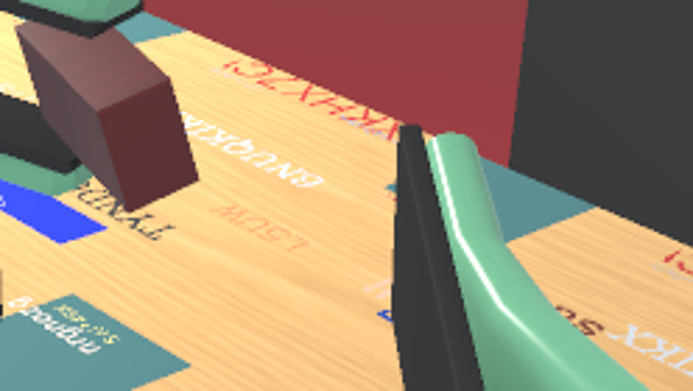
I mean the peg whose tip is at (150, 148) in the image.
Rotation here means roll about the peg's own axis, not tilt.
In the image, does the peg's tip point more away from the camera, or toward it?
toward

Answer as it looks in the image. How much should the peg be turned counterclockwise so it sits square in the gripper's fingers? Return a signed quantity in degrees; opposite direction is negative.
-26
